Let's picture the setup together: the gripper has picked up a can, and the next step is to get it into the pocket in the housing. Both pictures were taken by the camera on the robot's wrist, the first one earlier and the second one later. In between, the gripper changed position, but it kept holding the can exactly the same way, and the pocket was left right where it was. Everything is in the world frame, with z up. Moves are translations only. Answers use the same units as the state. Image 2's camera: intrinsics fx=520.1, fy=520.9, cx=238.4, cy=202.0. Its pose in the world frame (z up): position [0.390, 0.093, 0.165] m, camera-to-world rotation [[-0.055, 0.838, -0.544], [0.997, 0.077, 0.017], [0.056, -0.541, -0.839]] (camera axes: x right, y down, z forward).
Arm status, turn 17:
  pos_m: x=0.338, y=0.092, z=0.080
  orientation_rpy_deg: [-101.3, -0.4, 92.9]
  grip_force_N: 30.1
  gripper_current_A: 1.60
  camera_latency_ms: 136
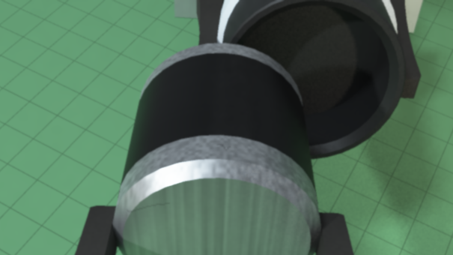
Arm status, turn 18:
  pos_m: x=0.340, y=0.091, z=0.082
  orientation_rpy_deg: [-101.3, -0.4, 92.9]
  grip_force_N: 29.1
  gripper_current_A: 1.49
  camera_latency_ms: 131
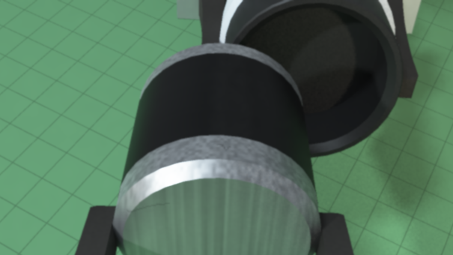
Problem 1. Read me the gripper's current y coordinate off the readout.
0.091 m
